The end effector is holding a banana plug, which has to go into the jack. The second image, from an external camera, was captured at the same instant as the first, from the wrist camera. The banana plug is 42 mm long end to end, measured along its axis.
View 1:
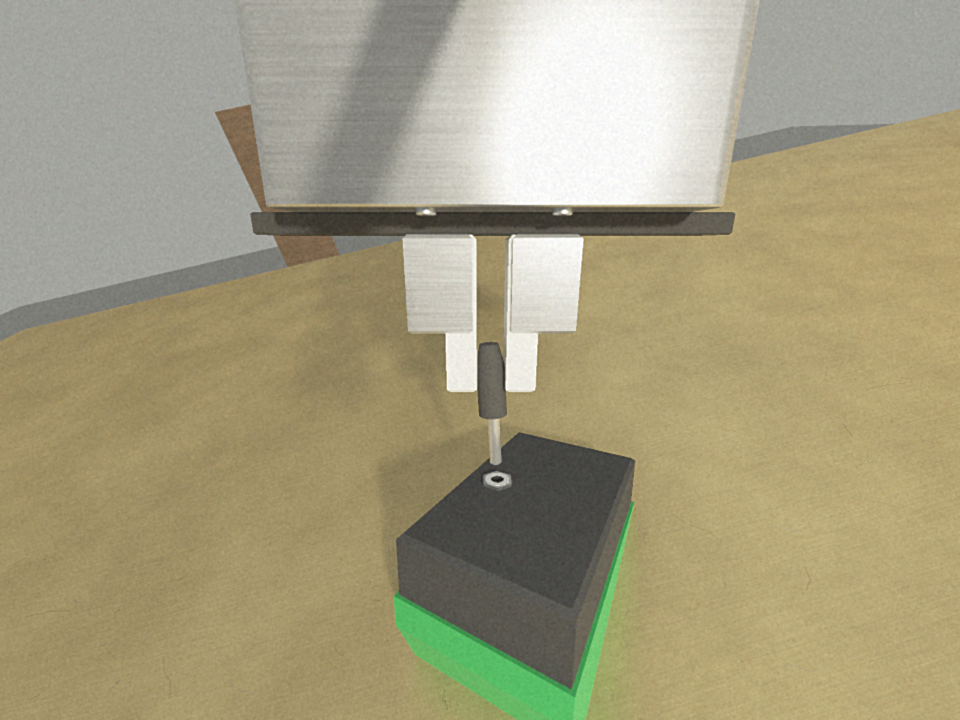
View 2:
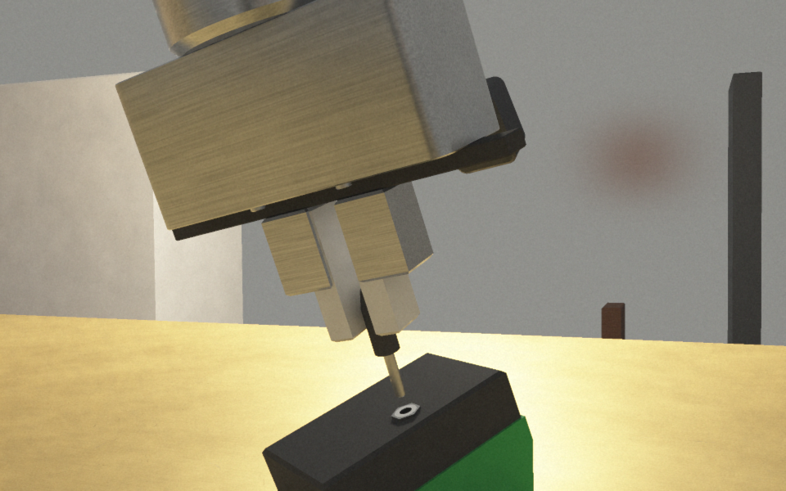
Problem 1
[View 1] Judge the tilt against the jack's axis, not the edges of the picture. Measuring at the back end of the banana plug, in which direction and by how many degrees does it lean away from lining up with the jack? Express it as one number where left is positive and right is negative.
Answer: +4°
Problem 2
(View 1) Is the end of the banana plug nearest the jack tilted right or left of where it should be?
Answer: right
